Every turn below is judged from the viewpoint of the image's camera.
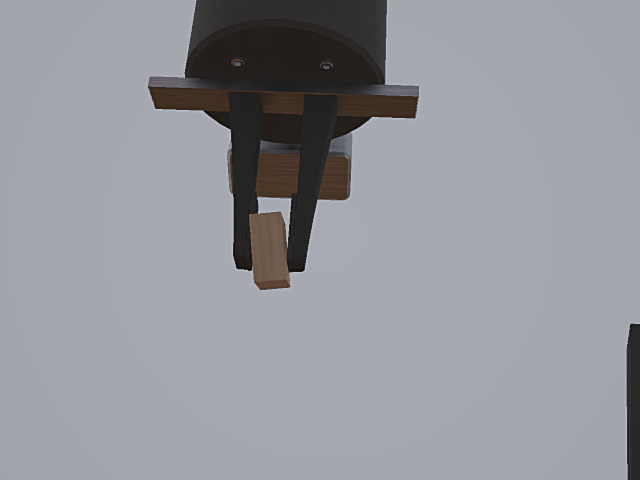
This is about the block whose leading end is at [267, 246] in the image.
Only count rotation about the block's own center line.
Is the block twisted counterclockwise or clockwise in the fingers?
Counterclockwise
